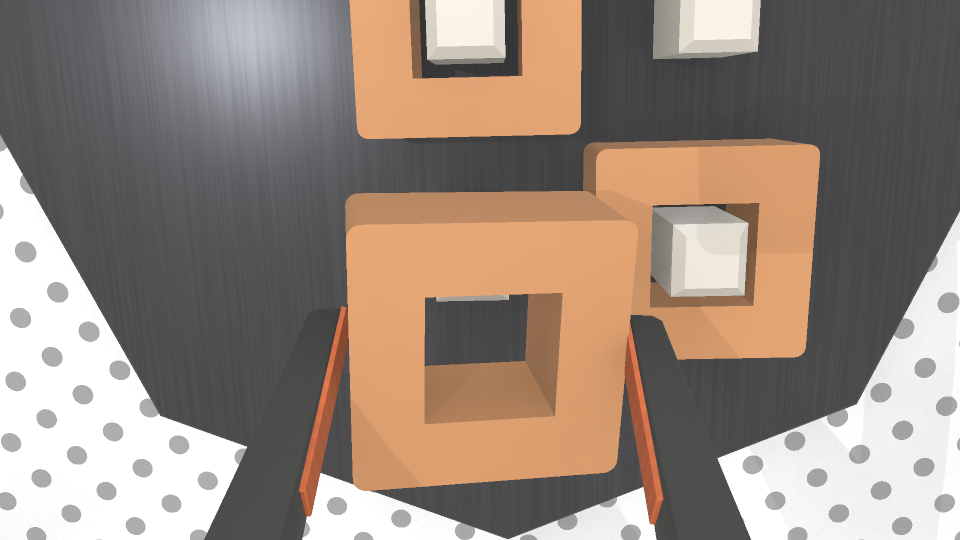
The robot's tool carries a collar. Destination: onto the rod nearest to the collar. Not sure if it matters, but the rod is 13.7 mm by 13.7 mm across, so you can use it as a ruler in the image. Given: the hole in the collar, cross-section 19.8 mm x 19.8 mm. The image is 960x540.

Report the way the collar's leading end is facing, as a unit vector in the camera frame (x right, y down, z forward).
[-0.17, -0.31, 0.94]
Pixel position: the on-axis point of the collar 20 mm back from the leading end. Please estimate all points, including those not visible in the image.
[492, 359]
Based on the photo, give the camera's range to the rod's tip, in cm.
14.0 cm
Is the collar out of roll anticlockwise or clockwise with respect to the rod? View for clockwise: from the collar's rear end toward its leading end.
clockwise
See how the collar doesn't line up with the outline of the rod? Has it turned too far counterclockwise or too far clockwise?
clockwise
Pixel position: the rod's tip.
[471, 267]
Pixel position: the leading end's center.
[470, 310]
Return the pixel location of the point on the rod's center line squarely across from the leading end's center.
[469, 282]
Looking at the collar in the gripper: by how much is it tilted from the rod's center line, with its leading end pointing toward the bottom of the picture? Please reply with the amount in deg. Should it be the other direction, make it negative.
-5
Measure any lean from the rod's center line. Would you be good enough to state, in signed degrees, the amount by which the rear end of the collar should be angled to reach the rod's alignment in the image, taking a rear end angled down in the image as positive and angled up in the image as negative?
-5°
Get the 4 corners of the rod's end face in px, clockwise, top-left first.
[444, 242], [497, 240], [498, 292], [446, 293]
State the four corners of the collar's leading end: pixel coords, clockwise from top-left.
[344, 193], [595, 190], [579, 411], [351, 425]
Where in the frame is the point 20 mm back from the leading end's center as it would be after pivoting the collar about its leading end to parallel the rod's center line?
[467, 348]
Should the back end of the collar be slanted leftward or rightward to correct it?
It should be slanted leftward.
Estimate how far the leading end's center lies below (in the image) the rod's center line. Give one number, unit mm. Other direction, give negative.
5
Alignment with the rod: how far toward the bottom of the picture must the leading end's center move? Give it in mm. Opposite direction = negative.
-5
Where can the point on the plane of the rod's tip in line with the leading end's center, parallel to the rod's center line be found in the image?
[472, 293]
